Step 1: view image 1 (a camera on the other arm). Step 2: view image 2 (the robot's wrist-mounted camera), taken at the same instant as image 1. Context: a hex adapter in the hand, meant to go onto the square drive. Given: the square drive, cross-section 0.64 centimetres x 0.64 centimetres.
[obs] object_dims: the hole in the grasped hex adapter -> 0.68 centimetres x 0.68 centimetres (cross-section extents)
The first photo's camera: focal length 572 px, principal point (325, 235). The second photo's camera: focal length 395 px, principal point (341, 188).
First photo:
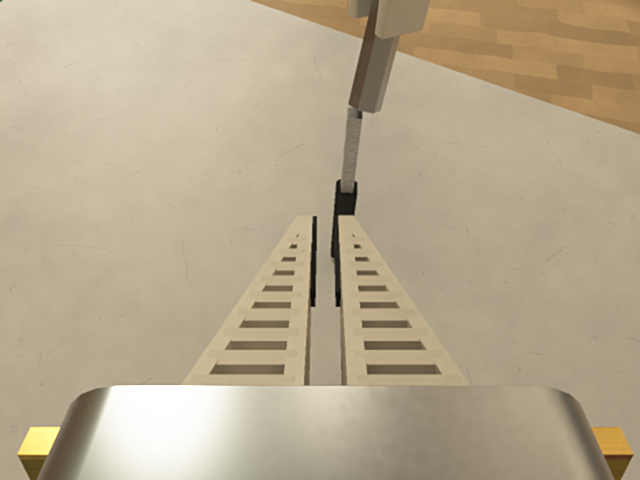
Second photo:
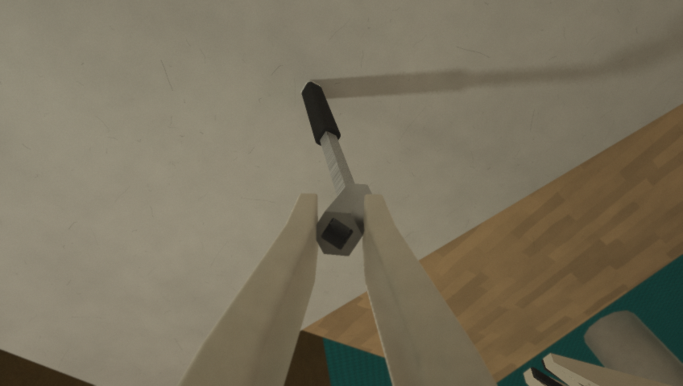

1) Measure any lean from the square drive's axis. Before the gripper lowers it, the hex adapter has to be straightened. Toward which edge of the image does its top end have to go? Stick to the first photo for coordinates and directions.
Left
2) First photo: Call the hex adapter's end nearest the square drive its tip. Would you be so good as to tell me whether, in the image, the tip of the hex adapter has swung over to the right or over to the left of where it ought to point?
It has swung 7° over to the left.
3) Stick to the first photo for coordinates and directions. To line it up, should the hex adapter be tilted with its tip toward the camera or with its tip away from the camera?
Tilt it 31° with its tip away from the camera.
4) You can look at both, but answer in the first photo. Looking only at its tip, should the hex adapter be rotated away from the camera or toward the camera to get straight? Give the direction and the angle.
Away from the camera, 31°
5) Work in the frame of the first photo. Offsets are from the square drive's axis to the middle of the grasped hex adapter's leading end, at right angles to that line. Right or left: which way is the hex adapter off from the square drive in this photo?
It's off to the right.
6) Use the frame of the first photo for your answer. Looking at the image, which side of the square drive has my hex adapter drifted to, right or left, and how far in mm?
Right, 3.6 mm
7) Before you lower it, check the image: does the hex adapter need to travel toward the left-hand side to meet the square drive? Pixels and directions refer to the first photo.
Yes
